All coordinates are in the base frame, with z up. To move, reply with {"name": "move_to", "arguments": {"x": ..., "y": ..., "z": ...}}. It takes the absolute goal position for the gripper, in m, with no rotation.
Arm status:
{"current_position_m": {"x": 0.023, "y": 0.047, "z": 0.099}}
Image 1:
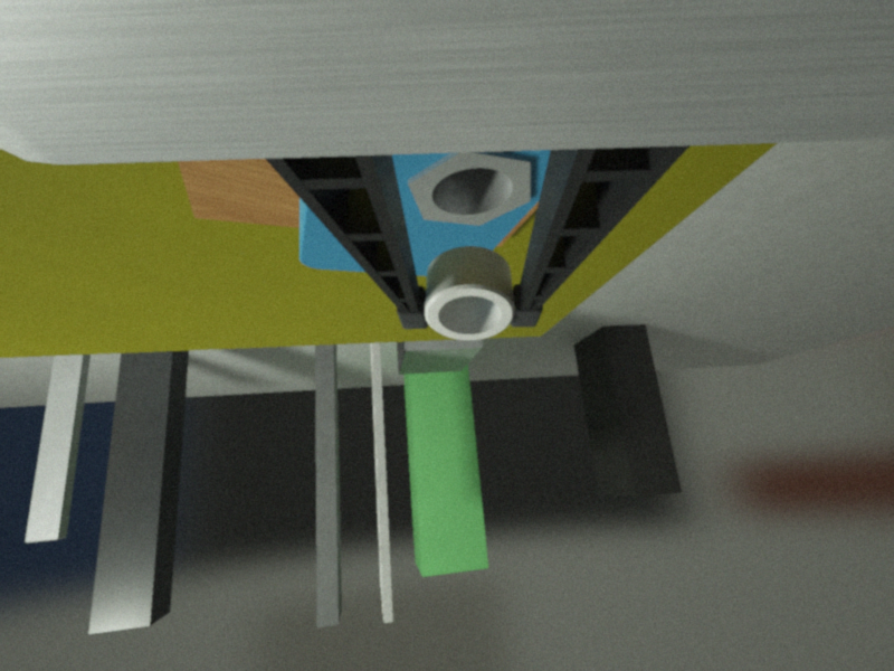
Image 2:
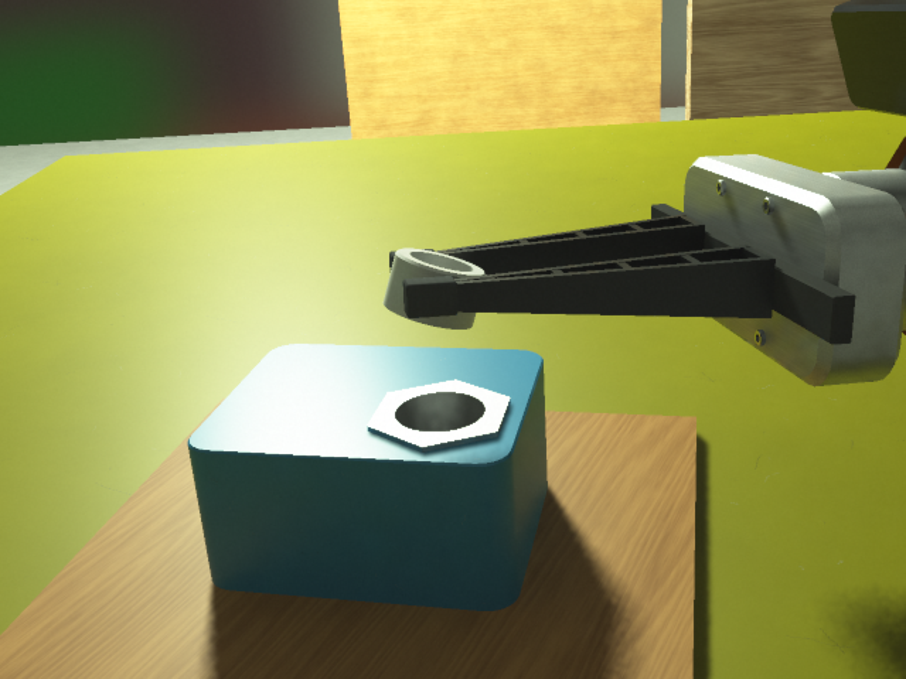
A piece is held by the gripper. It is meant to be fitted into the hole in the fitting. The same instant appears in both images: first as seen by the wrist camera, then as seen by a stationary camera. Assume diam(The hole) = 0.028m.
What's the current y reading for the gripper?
0.047
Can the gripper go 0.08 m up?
{"name": "move_to", "arguments": {"x": 0.023, "y": 0.047, "z": 0.179}}
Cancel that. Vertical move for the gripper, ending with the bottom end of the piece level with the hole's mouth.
{"name": "move_to", "arguments": {"x": 0.023, "y": 0.047, "z": 0.068}}
